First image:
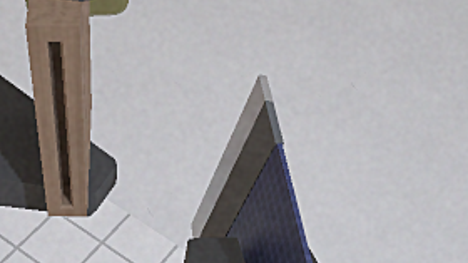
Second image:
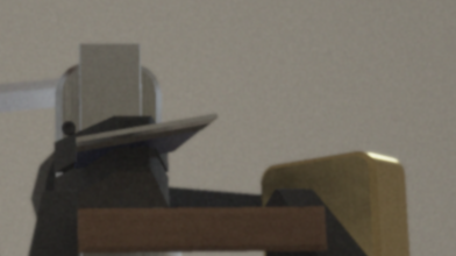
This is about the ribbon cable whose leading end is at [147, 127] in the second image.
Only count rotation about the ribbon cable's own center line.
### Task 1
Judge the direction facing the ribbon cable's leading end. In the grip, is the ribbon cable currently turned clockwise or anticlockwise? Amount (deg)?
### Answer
10° anticlockwise

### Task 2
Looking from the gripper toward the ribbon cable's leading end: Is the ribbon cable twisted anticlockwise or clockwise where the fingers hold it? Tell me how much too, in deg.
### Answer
10° clockwise
